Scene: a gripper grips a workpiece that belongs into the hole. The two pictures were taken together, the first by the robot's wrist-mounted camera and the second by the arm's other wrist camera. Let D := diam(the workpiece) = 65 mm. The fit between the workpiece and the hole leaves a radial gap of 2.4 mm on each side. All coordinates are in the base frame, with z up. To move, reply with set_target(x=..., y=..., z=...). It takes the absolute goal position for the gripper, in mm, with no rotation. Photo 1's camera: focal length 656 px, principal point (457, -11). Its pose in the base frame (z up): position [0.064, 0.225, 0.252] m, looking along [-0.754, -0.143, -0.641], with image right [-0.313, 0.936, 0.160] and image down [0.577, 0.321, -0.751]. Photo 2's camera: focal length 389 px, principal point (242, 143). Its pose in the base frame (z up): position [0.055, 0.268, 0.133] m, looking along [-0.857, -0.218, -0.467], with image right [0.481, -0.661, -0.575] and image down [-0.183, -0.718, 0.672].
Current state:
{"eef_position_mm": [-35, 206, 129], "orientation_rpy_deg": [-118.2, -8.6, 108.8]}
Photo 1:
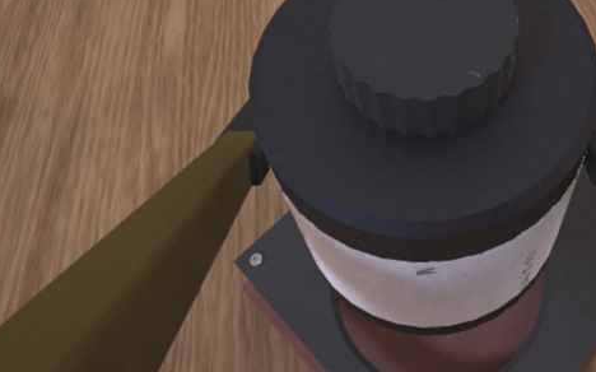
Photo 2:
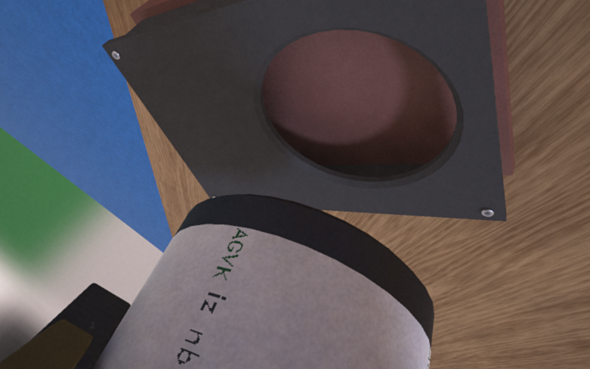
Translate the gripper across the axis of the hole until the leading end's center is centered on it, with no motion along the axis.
set_target(x=-37, y=207, z=129)
